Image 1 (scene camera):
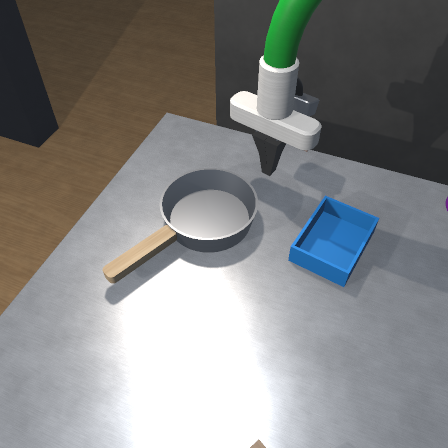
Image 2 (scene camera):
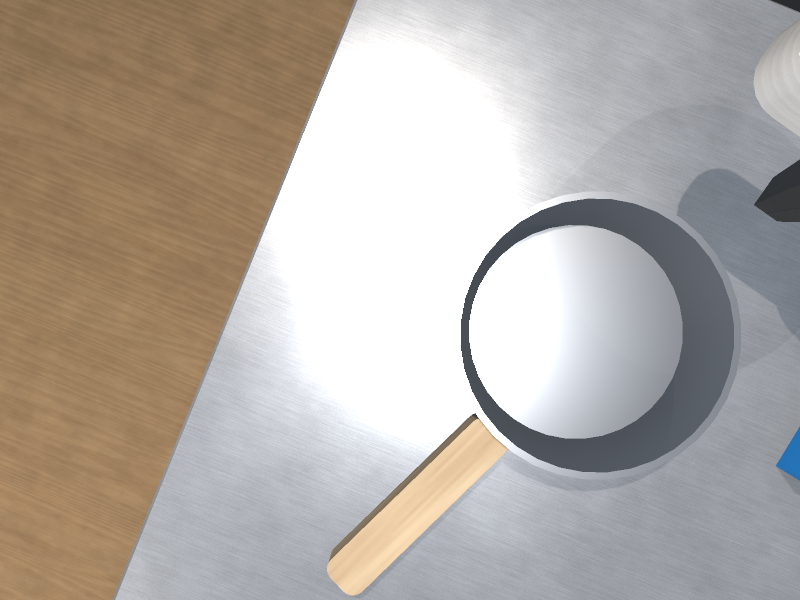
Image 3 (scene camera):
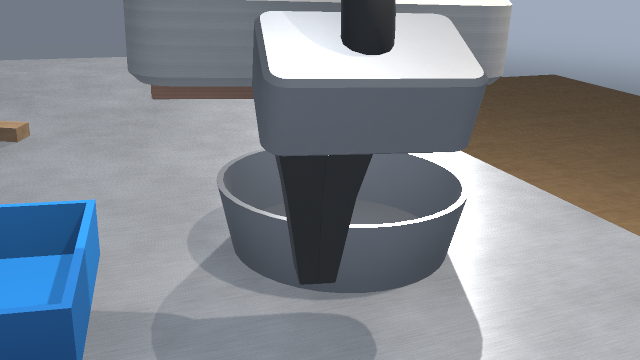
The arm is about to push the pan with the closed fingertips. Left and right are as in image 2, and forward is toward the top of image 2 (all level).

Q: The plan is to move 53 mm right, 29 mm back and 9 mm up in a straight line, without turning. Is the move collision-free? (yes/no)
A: yes
